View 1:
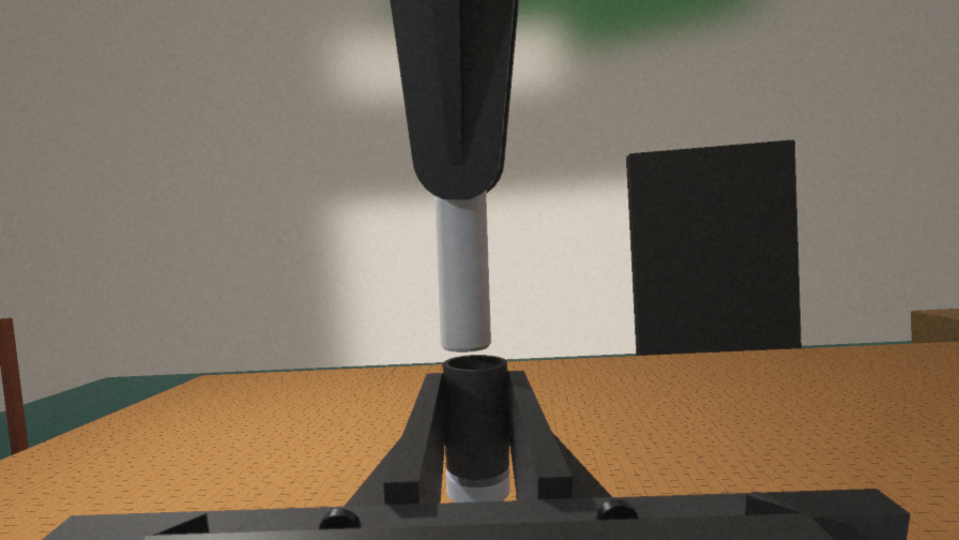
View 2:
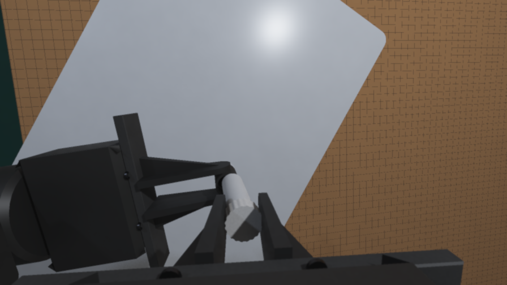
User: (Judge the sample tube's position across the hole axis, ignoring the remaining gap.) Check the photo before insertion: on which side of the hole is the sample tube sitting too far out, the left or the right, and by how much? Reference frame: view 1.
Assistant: The left, 2.1 mm
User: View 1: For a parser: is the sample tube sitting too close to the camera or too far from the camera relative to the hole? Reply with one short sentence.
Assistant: It is too far from the camera.
